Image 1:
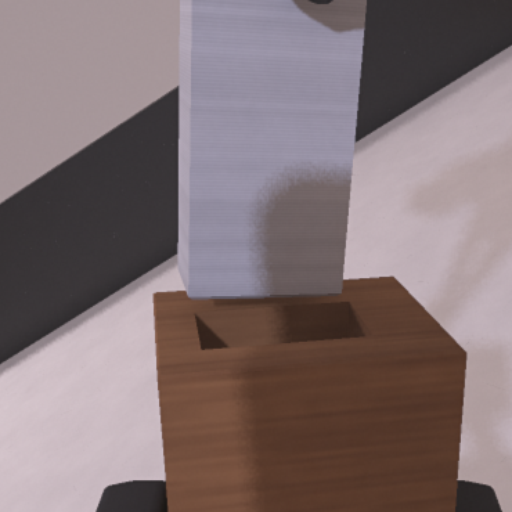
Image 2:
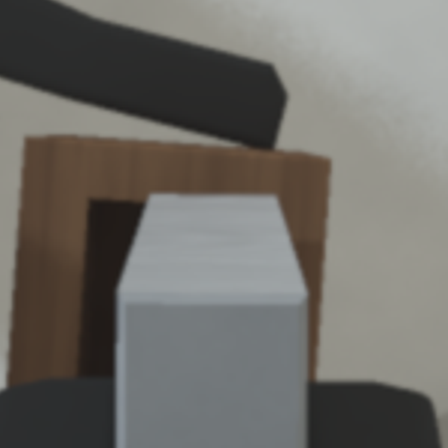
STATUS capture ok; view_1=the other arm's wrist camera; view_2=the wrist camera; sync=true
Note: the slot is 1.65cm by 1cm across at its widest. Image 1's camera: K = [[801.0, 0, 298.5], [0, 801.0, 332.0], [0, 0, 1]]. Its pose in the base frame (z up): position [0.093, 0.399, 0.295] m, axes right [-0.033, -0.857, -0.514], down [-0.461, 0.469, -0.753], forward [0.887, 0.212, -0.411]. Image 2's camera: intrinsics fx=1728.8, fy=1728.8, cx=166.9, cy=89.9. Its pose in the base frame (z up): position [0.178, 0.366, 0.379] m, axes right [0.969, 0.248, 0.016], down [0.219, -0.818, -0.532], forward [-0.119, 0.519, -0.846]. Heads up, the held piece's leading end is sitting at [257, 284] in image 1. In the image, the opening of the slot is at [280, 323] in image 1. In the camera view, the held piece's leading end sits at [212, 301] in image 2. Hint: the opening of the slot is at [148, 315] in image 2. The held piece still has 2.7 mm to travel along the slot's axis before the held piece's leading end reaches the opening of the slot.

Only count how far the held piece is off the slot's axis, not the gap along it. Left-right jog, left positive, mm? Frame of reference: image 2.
4.7 mm
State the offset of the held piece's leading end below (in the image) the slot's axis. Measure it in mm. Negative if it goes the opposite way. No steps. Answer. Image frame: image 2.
-1.3
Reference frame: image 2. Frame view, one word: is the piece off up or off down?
up
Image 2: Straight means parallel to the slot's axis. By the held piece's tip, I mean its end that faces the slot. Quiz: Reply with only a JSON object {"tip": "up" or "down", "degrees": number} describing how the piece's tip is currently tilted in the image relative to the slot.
{"tip": "up", "degrees": 4}
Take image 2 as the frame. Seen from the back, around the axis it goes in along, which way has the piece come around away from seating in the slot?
Counterclockwise
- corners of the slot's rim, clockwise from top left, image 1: [194, 312], [348, 301], [373, 336], [201, 350]
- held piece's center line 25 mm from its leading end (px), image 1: [269, 27]
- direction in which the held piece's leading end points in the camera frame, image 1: [-0.06, 0.93, 0.36]
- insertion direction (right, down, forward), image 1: [0.01, 0.93, 0.38]
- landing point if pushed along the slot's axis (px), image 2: [212, 297]
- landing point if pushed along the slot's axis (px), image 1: [258, 309]
